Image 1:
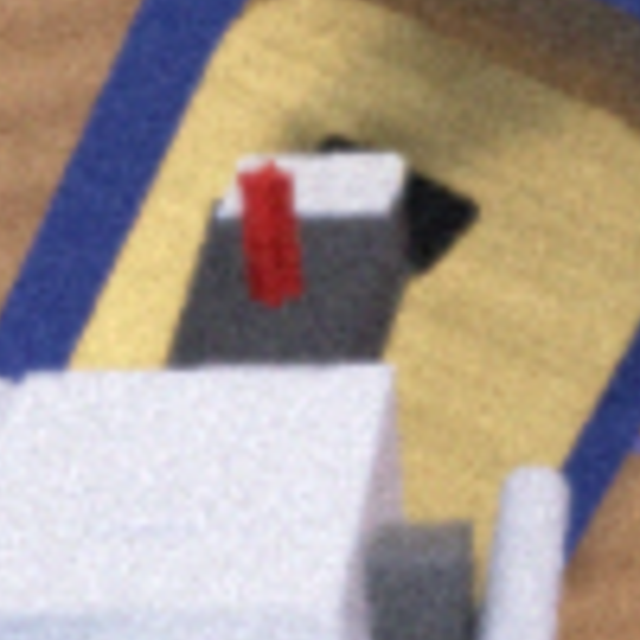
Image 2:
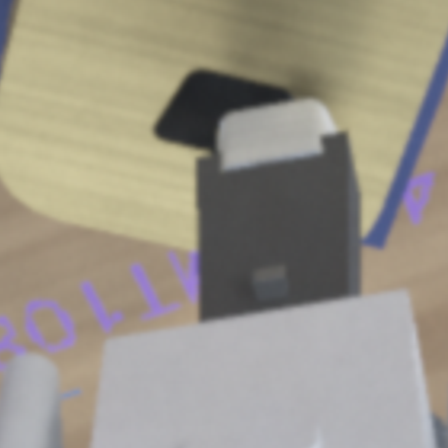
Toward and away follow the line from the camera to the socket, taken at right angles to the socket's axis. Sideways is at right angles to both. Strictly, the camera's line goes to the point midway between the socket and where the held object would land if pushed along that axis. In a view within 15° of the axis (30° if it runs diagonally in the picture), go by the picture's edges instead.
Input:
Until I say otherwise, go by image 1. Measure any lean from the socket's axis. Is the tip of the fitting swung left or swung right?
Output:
It's swung left.
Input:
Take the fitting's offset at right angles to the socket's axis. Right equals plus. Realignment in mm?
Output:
4.1 mm
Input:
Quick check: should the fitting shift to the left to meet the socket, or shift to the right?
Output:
It should shift to the right.
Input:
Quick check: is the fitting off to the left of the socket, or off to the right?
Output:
It's off to the left.
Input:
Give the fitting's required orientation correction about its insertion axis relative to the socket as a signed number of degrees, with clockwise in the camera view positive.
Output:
28°
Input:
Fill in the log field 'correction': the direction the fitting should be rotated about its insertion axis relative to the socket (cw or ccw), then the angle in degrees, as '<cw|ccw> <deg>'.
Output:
cw 28
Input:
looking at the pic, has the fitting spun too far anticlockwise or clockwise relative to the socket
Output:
anticlockwise
